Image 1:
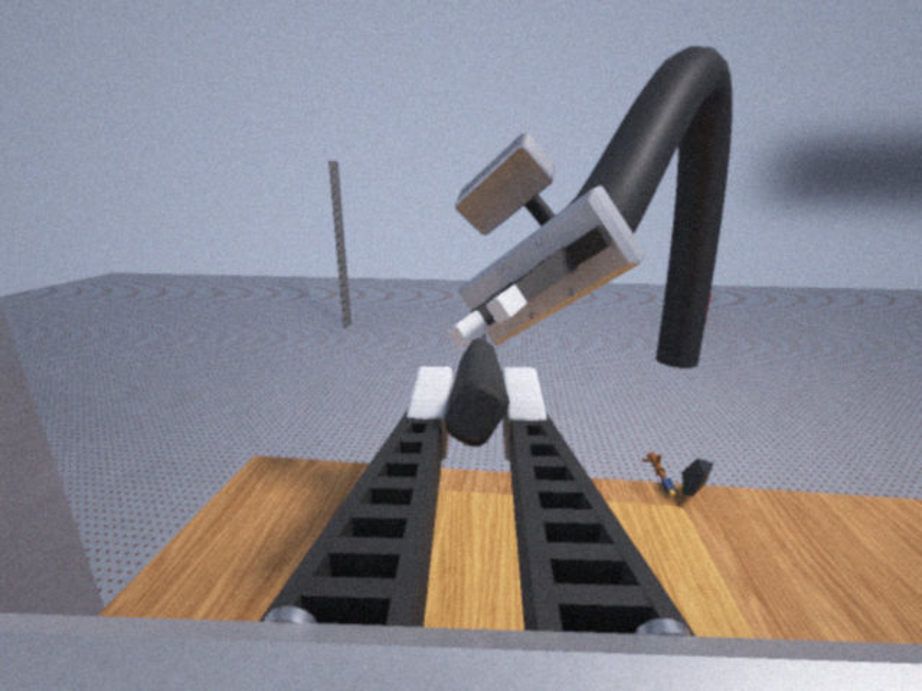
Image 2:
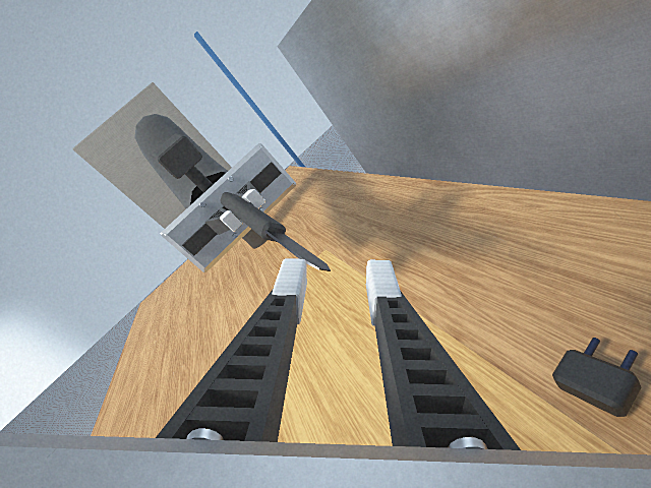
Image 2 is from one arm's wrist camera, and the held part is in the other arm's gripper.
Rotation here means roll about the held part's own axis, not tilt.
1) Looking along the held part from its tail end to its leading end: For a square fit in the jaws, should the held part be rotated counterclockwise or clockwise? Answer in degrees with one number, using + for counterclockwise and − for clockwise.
30.7
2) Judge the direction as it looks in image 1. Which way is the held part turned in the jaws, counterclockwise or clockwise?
Clockwise
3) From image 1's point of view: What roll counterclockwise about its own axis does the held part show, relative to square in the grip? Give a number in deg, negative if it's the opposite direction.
-30.7
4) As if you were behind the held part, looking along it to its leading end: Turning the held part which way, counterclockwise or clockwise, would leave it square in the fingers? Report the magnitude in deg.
Counterclockwise, 30.7°
